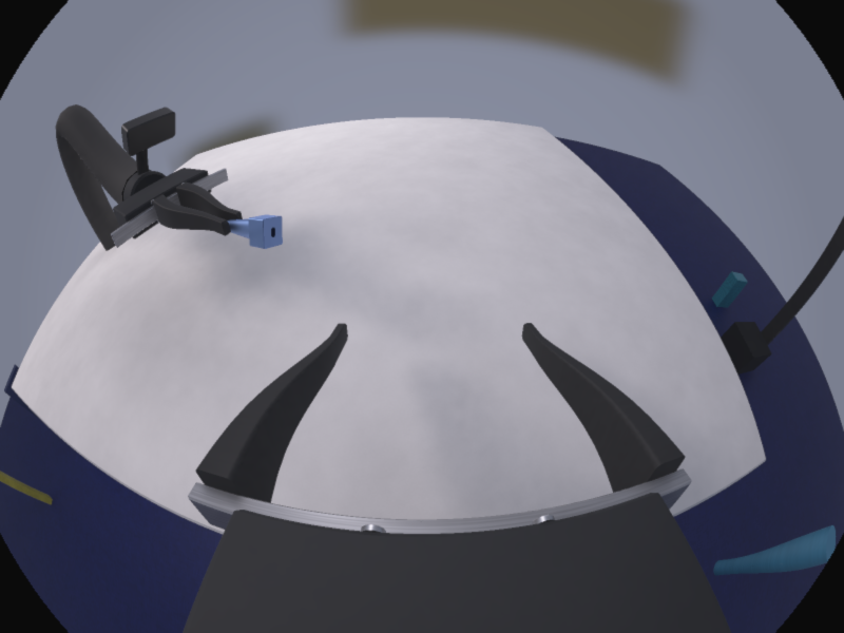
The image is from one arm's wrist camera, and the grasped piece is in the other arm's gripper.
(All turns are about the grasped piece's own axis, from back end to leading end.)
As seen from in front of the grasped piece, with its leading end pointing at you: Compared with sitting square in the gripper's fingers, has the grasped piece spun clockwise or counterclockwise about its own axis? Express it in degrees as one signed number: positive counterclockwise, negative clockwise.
-17.9
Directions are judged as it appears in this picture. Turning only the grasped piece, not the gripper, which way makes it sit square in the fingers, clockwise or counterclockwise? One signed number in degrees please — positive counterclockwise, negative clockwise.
+17.9
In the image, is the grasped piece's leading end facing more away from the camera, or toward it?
Toward
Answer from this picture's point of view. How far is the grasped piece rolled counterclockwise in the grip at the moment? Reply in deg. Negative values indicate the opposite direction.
-17.9
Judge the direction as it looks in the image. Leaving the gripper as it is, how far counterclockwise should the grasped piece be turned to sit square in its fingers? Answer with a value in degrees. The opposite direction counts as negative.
+17.9
